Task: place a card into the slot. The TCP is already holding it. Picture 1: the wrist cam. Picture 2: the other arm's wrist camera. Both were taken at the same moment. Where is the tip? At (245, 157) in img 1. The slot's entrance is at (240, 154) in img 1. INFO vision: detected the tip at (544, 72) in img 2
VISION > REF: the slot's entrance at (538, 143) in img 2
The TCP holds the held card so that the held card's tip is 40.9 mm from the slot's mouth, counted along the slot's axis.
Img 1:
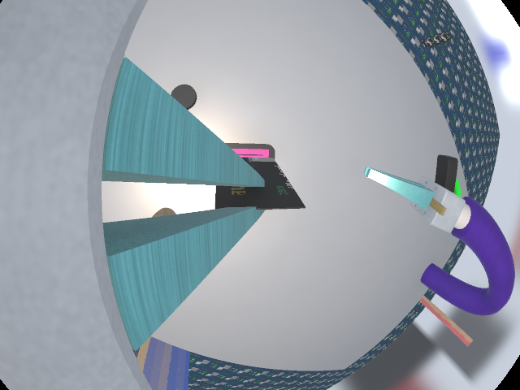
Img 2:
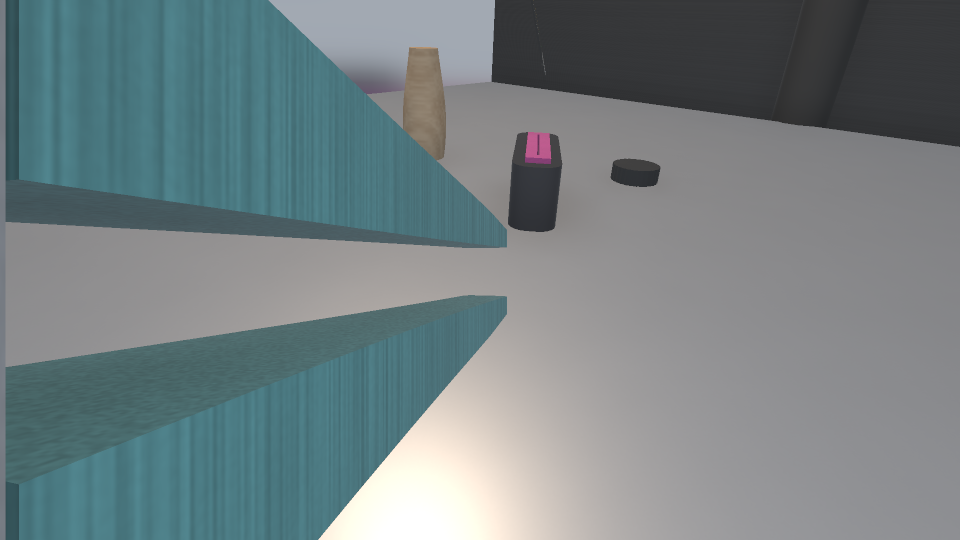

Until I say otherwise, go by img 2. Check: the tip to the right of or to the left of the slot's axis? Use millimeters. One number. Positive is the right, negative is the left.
-0.1
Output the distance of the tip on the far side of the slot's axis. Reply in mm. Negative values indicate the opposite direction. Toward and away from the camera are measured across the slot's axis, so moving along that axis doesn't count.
-1.6
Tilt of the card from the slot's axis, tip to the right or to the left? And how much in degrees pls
16 degrees right
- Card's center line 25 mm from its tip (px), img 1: (249, 167)
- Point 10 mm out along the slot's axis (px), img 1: (241, 155)
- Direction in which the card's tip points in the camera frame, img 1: [-0.14, -0.49, 0.86]
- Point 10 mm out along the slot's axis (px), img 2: (540, 127)
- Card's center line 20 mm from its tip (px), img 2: (538, 34)
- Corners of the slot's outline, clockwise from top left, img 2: (537, 134), (539, 134), (539, 154), (537, 154)
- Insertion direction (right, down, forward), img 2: [-0.03, 0.89, 0.45]
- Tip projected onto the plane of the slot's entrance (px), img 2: (538, 144)
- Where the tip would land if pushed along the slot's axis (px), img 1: (241, 154)
